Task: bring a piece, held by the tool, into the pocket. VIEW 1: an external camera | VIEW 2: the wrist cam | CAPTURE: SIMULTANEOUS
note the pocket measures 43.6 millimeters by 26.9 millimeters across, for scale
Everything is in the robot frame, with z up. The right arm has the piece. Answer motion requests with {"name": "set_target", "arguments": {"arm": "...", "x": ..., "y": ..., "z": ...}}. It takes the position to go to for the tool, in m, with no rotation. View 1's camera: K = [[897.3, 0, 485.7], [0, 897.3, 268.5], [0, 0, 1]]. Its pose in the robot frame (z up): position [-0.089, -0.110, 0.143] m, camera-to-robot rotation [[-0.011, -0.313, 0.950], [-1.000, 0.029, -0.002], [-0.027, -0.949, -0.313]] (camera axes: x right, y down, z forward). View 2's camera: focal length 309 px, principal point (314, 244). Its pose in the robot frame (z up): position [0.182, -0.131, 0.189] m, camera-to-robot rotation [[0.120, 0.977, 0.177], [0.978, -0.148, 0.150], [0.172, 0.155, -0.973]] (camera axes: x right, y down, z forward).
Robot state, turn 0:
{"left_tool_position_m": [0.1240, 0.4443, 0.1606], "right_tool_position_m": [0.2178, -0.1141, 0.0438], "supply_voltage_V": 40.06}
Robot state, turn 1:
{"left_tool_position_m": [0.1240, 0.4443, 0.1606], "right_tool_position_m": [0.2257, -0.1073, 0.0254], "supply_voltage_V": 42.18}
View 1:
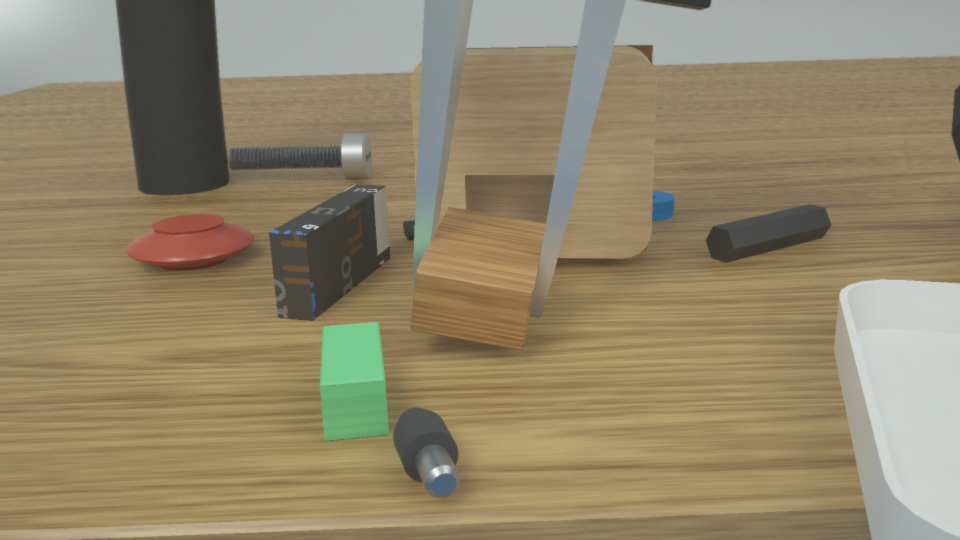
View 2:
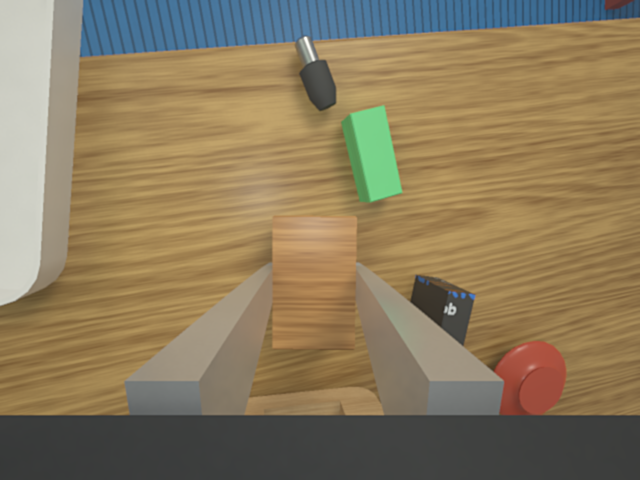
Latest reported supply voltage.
42.18 V
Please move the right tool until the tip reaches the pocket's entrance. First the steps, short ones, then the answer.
Now at [0.2257, -0.1073, 0.0254]
Move by [0.0416, -0.0100, 0.0046]
x: 0.2257 + 0.0416 = 0.2673
y: -0.1073 - 0.0100 = -0.1173
z: 0.0254 + 0.0046 = 0.0300
Answer: {"name": "set_target", "arguments": {"arm": "right", "x": 0.2673, "y": -0.1173, "z": 0.0300}}
